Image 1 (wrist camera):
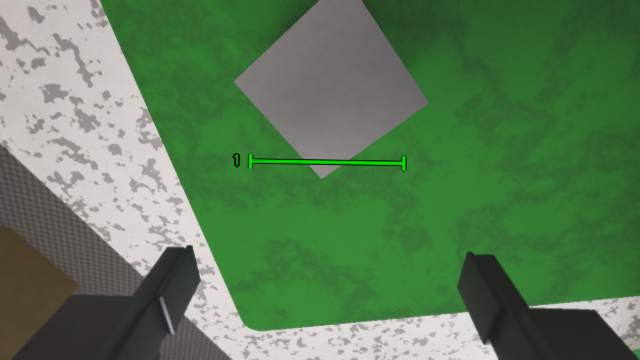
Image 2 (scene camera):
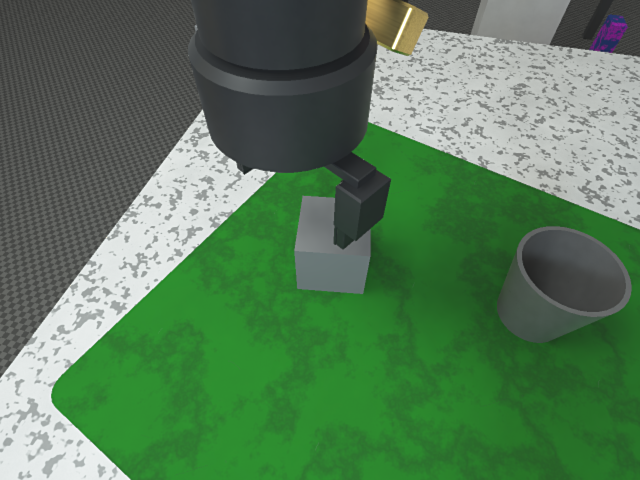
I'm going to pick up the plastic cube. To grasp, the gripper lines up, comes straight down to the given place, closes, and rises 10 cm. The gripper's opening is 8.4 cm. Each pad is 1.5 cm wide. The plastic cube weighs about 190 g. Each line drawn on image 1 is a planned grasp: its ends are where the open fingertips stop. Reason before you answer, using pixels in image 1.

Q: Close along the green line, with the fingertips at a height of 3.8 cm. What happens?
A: Open fingertips: (250, 160) and (403, 163)
Way in: clear.
The fingers overlap it by 2.1 cm from their tips.
They meet a corner or a slope.
That's too steep for friction to hold.
Answer: It slips out as the fingers close.
